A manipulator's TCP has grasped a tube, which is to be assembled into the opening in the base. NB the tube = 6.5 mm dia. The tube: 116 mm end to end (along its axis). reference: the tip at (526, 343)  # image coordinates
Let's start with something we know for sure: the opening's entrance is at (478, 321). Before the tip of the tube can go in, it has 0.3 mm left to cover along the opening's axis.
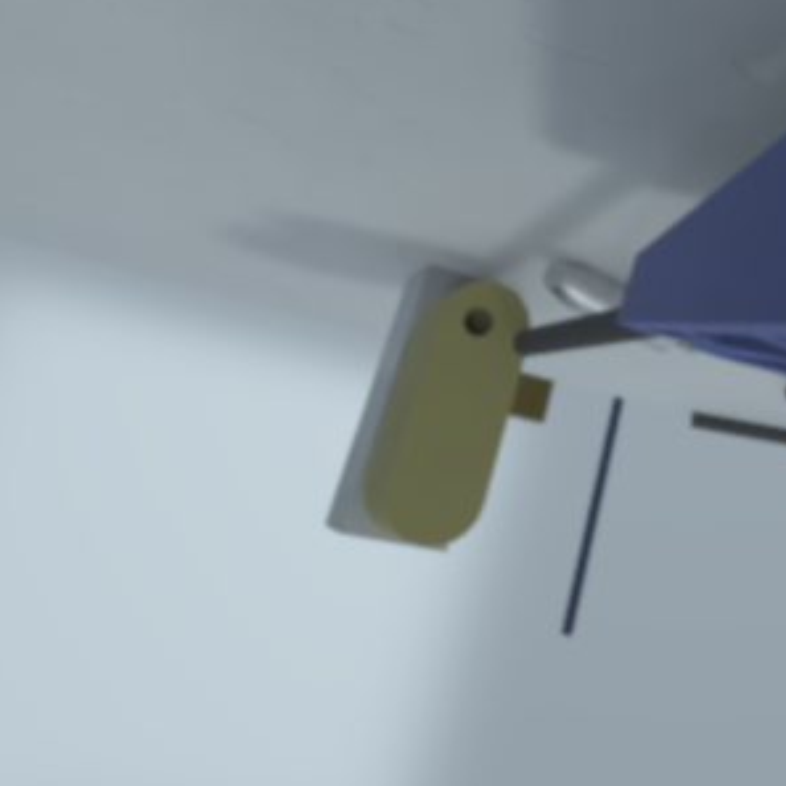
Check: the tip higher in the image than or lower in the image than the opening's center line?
Lower
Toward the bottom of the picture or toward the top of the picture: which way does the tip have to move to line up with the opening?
Up
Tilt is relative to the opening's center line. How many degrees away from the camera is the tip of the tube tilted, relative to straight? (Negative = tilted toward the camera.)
3°
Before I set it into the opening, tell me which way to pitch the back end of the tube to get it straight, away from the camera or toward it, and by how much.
Away from the camera by 3°
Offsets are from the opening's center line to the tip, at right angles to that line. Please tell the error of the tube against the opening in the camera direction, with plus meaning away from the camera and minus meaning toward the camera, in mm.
+9 mm
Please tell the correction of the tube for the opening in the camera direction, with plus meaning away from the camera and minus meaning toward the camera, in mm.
-9 mm
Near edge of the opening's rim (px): (464, 326)
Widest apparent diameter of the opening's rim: 30 px
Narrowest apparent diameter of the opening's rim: 29 px
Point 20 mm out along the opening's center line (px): (508, 310)
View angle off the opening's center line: 19 deg
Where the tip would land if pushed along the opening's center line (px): (525, 343)
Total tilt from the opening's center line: 3 deg
